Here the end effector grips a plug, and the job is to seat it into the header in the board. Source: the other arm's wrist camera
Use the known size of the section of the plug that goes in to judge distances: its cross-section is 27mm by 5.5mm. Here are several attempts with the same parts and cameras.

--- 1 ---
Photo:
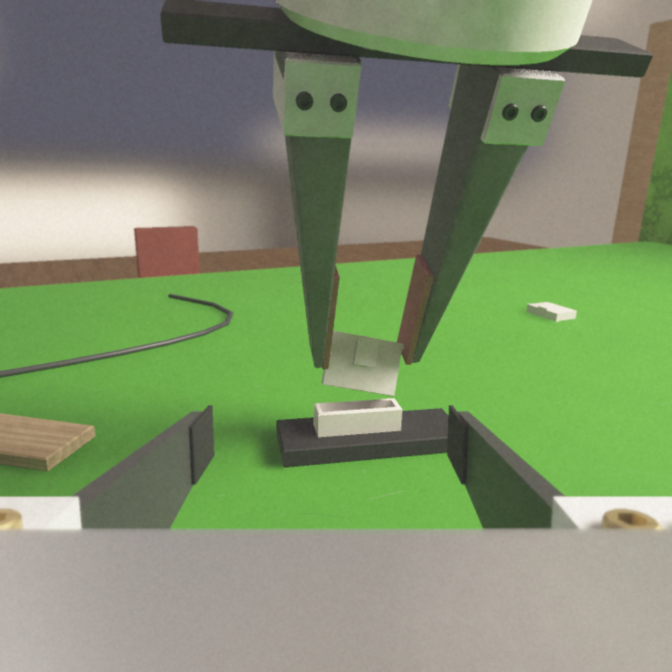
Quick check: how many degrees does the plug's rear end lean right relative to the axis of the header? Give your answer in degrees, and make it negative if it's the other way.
8
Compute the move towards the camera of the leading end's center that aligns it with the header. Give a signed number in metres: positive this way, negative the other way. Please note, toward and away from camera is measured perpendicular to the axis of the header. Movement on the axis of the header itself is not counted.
0.0023
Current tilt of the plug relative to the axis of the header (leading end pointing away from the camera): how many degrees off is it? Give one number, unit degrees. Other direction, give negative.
-20
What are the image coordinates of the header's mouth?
(357, 405)
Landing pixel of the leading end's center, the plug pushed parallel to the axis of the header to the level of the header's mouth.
(356, 403)

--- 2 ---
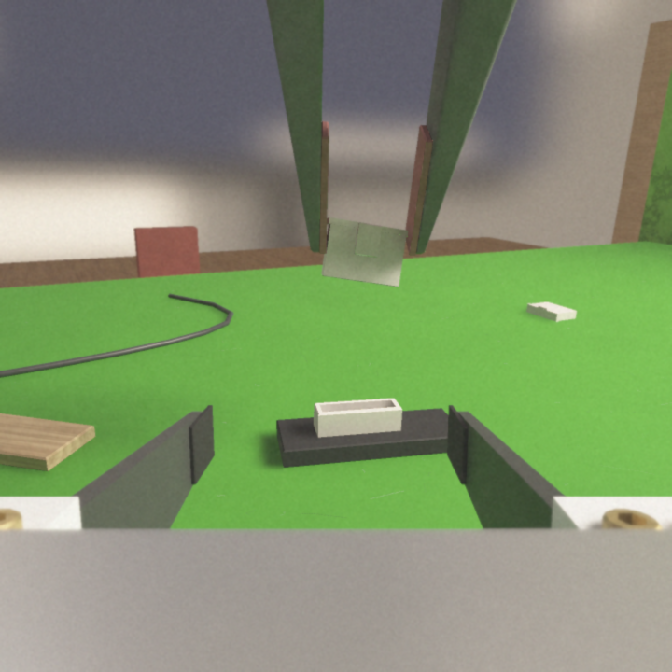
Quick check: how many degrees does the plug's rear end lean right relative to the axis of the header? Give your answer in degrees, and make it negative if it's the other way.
6
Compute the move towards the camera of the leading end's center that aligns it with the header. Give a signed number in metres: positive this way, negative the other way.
0.0049
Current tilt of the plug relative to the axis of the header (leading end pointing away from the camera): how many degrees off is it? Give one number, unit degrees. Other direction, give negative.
-11
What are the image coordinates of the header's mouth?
(357, 405)
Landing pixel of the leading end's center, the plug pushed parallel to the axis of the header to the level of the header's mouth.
(355, 400)

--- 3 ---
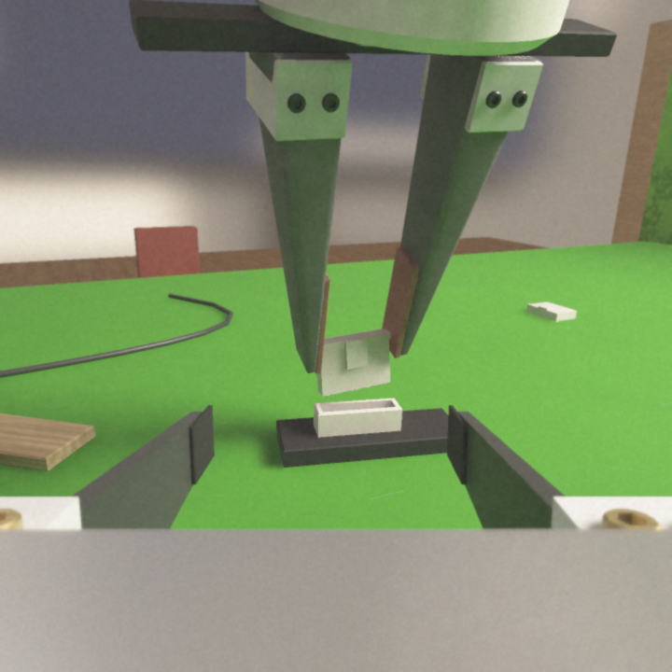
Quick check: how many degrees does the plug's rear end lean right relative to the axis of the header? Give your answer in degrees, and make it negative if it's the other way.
-5
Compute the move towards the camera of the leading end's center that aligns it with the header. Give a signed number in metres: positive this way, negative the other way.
0.0044
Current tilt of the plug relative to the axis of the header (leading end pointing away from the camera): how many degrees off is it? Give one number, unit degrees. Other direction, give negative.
1
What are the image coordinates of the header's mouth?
(357, 405)
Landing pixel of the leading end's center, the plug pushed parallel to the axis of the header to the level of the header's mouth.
(354, 400)

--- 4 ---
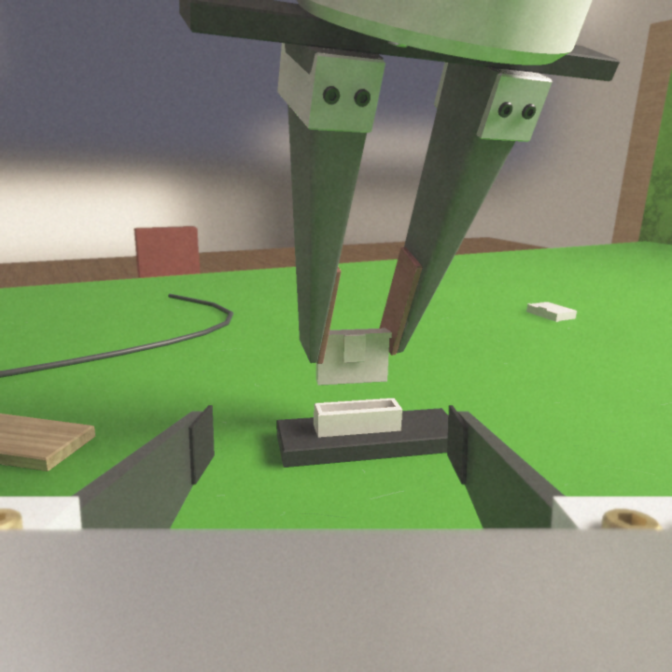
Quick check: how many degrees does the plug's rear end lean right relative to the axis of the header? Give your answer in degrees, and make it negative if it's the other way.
0
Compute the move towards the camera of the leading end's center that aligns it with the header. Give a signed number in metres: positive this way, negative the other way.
0.0109
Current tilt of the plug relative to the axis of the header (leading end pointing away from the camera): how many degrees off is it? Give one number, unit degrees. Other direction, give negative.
0
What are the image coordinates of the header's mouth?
(357, 405)
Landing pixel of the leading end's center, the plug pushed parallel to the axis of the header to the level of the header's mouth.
(351, 393)

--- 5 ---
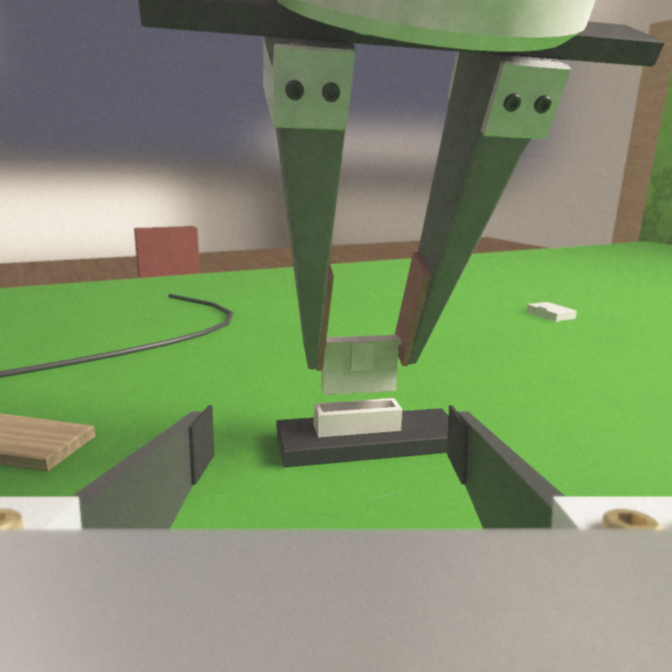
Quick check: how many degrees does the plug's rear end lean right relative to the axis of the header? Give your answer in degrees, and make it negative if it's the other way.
0
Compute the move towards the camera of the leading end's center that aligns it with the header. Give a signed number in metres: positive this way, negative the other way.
0.0000
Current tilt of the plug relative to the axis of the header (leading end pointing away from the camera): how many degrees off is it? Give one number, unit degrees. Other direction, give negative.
0
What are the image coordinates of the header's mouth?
(357, 405)
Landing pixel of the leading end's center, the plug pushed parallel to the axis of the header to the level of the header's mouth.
(357, 405)

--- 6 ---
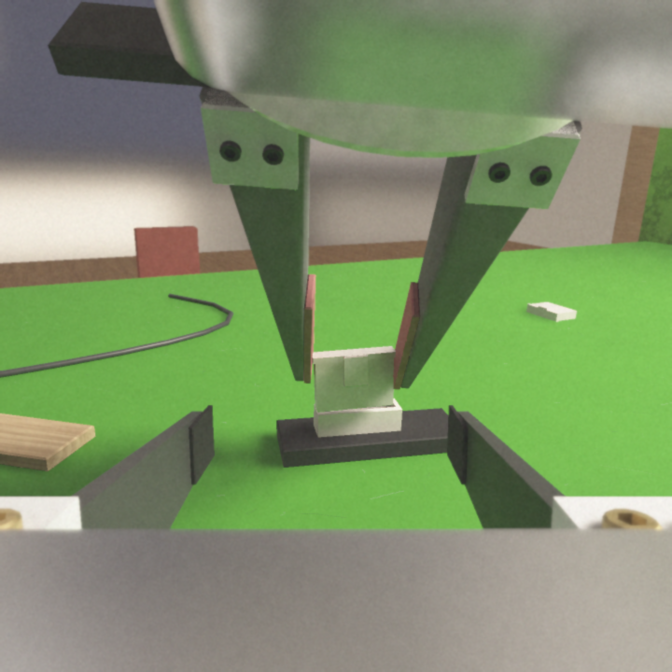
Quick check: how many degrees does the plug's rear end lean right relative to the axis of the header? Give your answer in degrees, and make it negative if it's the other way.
-3
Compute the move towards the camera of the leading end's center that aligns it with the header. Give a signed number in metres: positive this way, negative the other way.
-0.0092
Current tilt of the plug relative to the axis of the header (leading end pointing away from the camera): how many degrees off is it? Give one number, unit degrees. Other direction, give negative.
0
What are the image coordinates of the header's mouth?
(357, 405)
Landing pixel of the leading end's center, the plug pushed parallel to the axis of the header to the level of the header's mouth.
(353, 416)

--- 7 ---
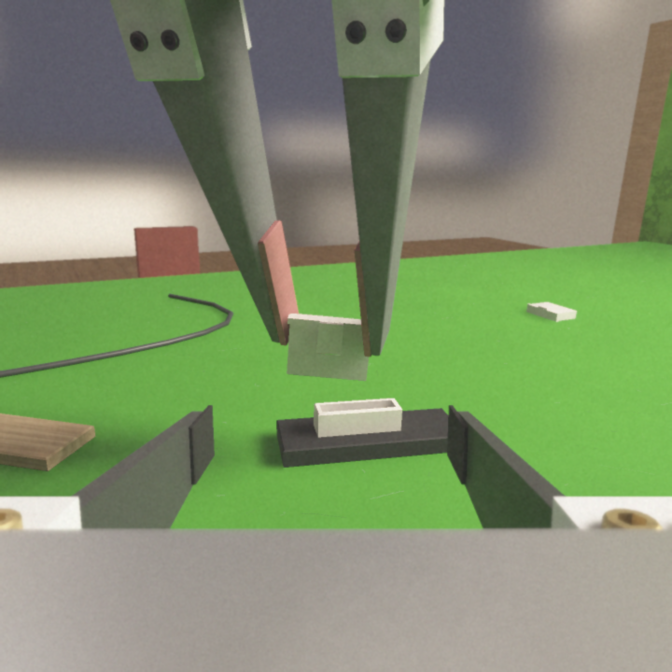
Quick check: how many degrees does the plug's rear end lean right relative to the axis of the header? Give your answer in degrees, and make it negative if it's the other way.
4
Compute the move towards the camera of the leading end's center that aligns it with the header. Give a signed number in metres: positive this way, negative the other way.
-0.0101
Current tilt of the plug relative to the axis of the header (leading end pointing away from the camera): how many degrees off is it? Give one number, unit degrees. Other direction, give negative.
0
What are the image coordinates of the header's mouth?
(357, 405)
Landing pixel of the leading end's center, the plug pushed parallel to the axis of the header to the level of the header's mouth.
(325, 417)

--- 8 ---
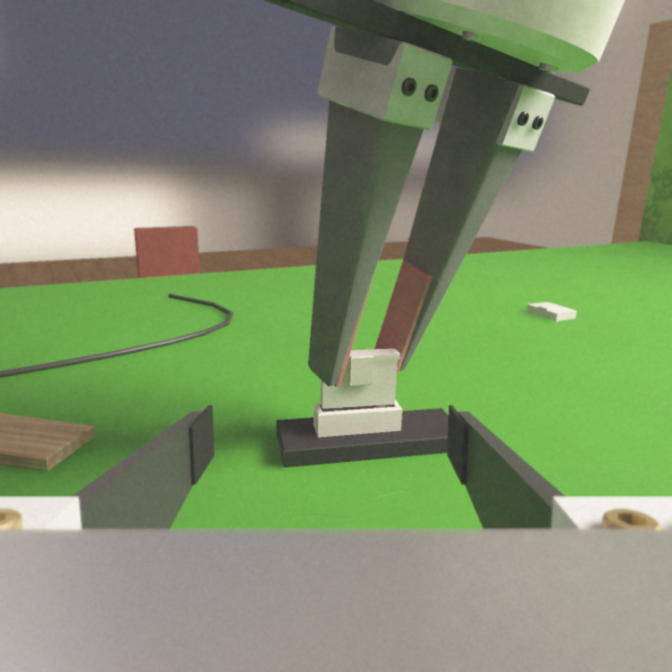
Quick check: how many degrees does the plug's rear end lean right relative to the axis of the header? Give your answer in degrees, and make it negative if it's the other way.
0
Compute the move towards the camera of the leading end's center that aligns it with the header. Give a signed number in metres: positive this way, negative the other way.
0.0000
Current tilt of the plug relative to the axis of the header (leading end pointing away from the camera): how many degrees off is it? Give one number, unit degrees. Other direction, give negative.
0
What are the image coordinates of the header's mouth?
(357, 405)
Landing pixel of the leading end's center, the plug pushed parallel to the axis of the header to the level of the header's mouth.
(357, 405)
